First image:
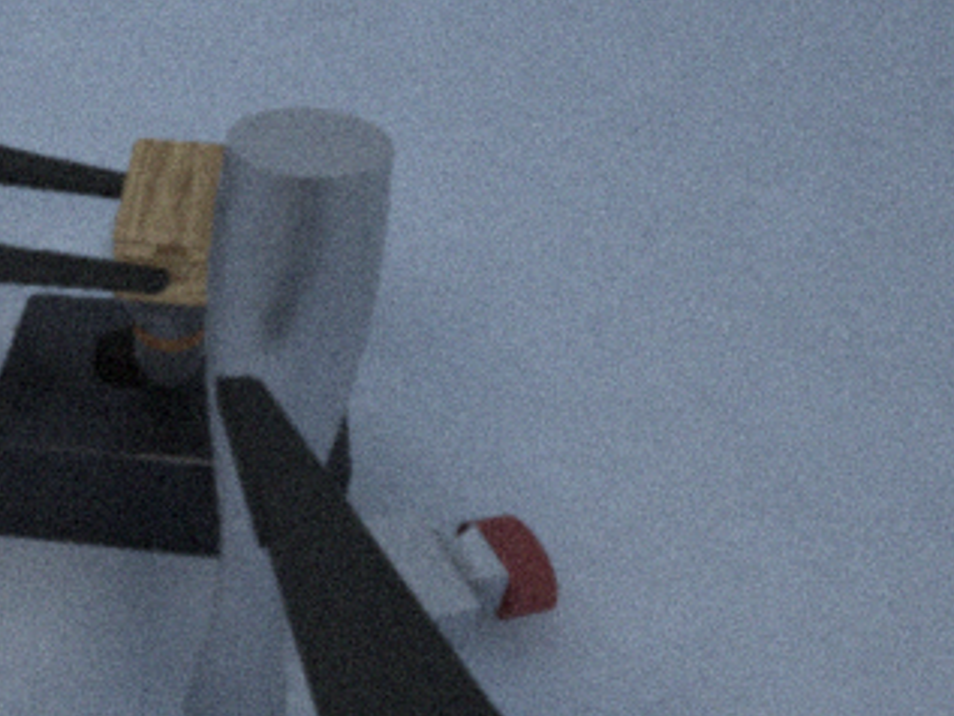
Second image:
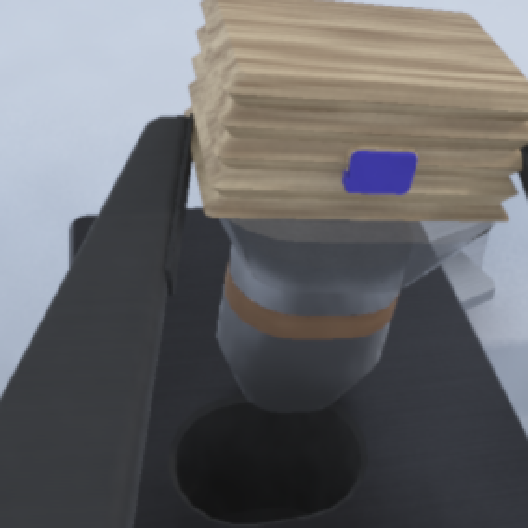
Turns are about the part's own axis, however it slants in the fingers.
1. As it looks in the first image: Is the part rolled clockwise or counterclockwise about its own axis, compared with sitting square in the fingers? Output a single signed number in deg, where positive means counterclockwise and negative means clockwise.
11
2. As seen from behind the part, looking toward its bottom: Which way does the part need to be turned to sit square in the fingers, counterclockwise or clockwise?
Clockwise
